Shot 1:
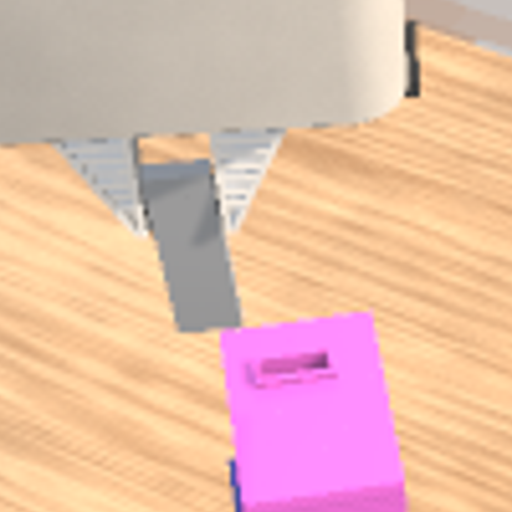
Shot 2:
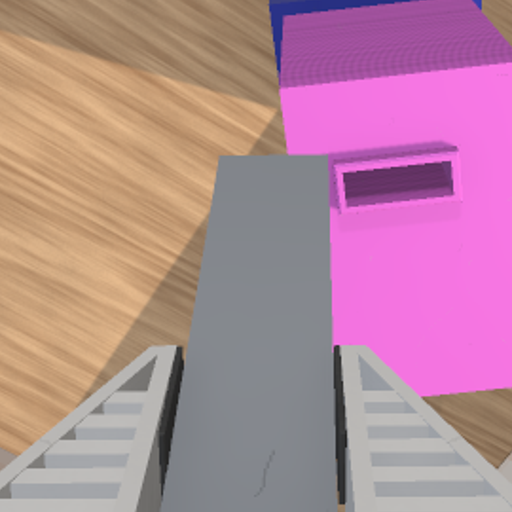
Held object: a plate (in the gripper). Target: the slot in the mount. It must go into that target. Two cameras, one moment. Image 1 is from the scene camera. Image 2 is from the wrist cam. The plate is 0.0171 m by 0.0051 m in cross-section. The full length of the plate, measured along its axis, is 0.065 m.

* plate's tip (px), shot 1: [210, 323]
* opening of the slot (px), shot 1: [293, 364]
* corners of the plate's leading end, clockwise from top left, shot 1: [178, 318], [242, 312], [243, 328], [178, 334]
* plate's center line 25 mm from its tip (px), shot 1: [197, 267]
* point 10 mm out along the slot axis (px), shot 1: [290, 336]
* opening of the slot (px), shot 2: [398, 184]
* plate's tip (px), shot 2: [274, 167]
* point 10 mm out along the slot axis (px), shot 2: [405, 209]
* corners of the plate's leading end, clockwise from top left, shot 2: [219, 155], [328, 153], [328, 180], [221, 181]
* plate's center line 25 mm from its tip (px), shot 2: [267, 272]
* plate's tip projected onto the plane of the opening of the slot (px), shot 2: [275, 145]
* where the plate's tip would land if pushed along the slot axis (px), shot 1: [214, 349]
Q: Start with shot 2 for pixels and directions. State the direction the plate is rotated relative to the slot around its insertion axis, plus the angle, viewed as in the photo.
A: clockwise, 5.2°
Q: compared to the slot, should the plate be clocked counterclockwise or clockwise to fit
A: counterclockwise
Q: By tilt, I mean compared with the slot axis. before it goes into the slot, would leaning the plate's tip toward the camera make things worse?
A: yes
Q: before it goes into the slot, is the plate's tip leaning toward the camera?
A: yes
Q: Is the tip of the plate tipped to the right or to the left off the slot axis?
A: right
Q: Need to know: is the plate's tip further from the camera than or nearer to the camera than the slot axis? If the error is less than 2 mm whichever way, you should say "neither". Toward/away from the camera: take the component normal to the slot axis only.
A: nearer
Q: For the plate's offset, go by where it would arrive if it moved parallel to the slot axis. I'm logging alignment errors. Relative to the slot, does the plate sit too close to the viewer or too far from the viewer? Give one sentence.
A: It sits too close to the viewer.
